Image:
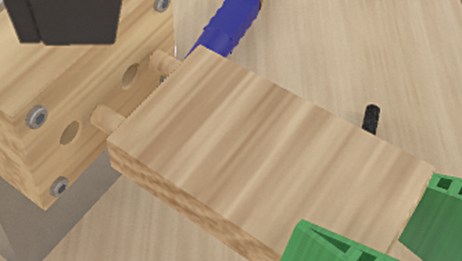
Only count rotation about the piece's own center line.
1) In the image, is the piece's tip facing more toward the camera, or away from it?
Away
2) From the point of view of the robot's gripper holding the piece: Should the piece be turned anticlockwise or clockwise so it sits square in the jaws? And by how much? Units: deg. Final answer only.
31 deg clockwise
